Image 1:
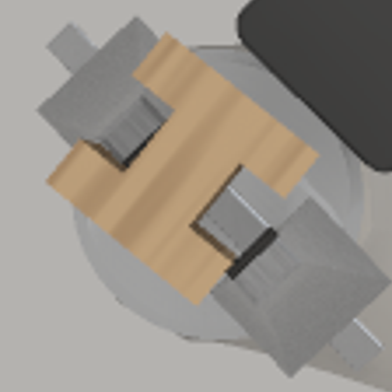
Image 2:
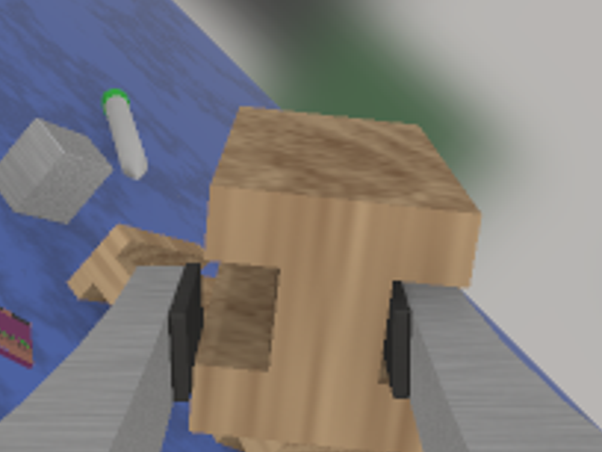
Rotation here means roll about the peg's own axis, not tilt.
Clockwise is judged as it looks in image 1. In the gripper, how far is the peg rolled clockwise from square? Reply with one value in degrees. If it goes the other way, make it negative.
-7
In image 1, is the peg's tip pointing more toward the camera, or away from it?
toward
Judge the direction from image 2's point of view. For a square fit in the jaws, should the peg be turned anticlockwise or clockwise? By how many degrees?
7 degrees anticlockwise
